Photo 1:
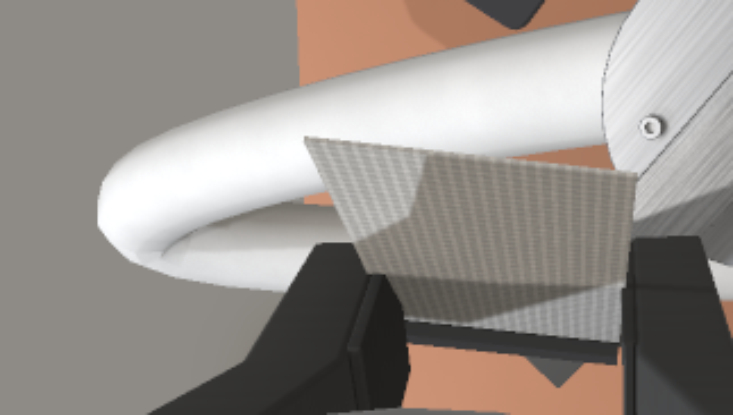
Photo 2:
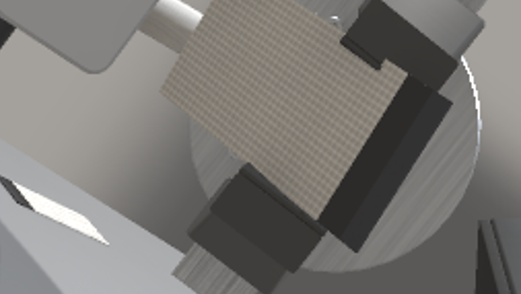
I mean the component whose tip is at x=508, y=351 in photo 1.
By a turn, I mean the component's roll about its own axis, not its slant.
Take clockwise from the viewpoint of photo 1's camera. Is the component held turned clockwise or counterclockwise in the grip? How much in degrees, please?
Clockwise, 7°
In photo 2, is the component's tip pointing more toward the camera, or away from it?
Toward
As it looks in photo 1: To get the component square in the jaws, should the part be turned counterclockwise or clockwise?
Counterclockwise
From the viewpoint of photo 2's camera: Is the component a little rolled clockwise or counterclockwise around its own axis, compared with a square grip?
Counterclockwise
